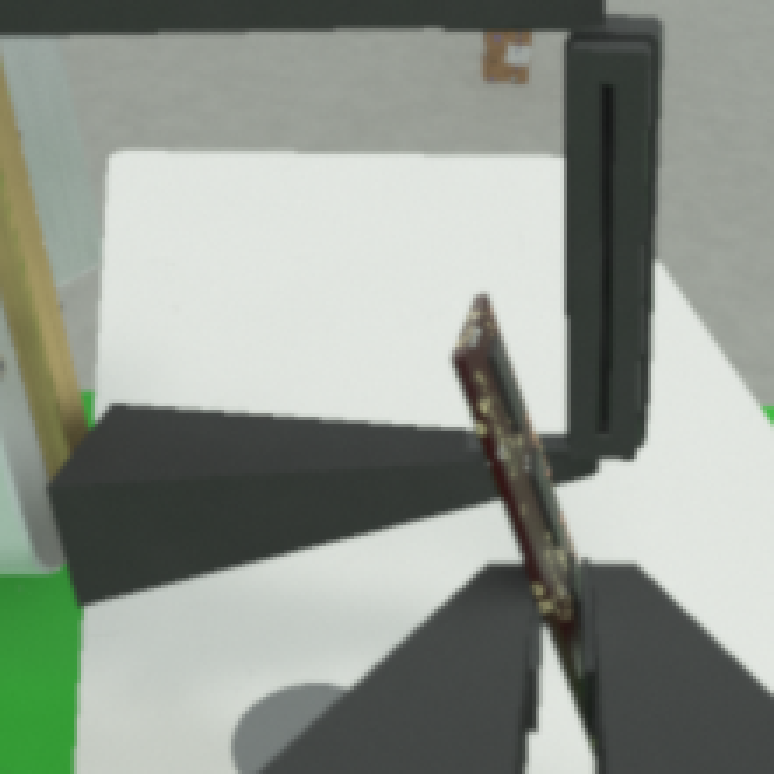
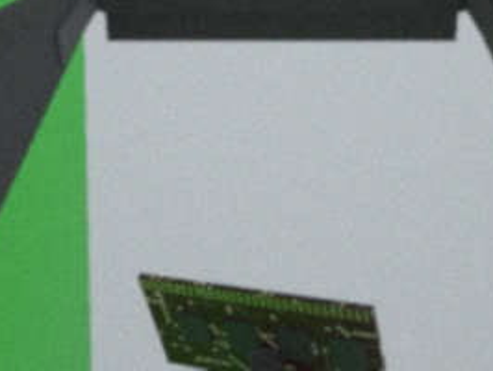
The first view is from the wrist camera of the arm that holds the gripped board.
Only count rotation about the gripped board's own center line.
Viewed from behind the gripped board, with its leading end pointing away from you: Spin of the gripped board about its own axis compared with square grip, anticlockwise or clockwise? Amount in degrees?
18° anticlockwise
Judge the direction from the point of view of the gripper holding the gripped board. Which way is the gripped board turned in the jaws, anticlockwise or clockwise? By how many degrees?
18° anticlockwise
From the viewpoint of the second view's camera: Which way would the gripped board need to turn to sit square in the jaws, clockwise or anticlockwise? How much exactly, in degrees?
18° anticlockwise
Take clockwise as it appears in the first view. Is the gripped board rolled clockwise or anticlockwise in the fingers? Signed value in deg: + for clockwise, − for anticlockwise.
-18
